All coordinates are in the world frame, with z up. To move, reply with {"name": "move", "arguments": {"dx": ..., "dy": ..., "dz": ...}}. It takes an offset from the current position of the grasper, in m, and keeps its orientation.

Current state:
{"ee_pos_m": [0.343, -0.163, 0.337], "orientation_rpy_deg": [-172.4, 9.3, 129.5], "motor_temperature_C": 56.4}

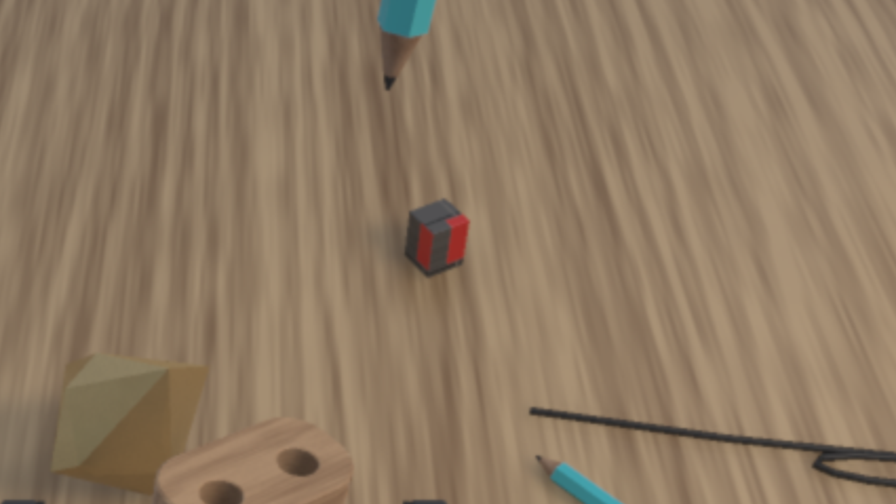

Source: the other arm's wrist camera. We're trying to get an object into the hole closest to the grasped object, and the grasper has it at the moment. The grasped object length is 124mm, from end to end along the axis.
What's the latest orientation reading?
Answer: [-172.4, 9.3, 129.5]
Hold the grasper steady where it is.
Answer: {"name": "move", "arguments": {"dx": 0.000, "dy": 0.000, "dz": 0.000}}
